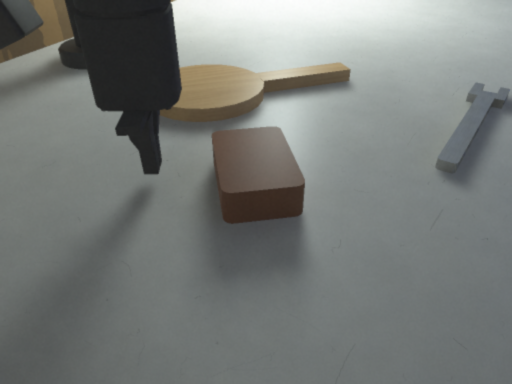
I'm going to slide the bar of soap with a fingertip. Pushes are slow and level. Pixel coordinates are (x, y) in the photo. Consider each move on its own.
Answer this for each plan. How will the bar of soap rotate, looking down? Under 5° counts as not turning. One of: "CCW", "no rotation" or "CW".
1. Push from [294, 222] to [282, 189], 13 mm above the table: CCW
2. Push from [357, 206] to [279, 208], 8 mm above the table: CW
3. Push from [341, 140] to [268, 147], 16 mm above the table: CCW
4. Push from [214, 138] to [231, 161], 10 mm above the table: CCW
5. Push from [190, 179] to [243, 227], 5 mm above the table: CCW
